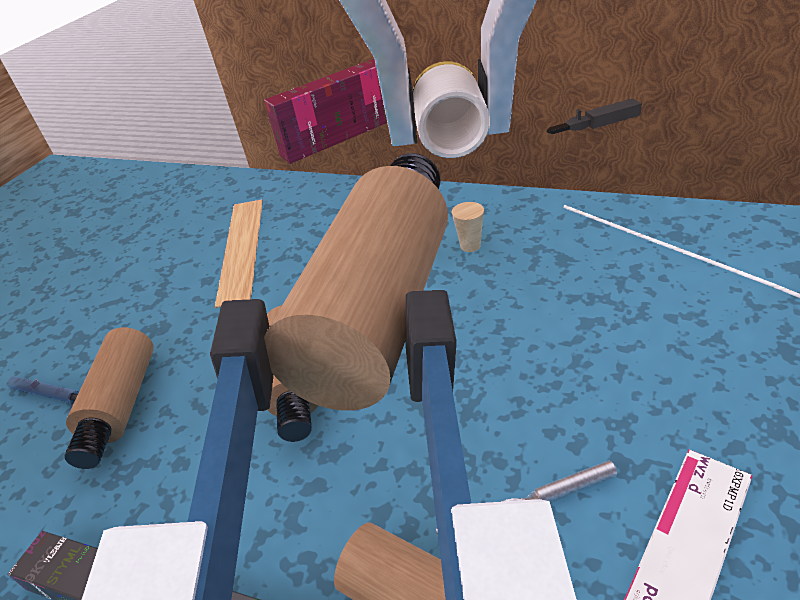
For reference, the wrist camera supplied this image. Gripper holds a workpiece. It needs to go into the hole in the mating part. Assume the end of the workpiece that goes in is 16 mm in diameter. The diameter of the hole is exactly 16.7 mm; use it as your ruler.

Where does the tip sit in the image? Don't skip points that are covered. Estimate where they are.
[414, 176]
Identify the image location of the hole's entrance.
[454, 125]
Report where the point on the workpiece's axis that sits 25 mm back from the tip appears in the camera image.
[392, 223]
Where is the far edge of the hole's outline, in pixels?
[458, 150]
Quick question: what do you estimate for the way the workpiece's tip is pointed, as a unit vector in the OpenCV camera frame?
[0.25, -0.62, 0.74]
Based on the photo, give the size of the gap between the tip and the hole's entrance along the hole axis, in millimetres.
14.1
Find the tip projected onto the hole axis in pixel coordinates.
[460, 148]
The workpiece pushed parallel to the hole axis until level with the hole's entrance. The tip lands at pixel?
[411, 153]
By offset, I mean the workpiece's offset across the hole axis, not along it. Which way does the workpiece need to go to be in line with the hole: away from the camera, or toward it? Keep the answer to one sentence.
It needs to go toward the camera.
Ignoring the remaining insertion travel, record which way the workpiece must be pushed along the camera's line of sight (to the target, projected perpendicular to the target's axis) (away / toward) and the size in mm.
Toward, 5.4 mm
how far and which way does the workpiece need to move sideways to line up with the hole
14.5 mm right
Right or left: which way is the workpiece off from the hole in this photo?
It's off to the left.
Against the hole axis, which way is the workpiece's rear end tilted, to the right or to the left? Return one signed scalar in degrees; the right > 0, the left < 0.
-17
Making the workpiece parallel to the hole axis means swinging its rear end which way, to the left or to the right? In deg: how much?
17° right
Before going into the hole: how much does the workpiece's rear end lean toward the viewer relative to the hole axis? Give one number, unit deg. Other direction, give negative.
5
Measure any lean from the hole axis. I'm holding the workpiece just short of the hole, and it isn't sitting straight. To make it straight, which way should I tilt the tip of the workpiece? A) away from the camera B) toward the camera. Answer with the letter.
B
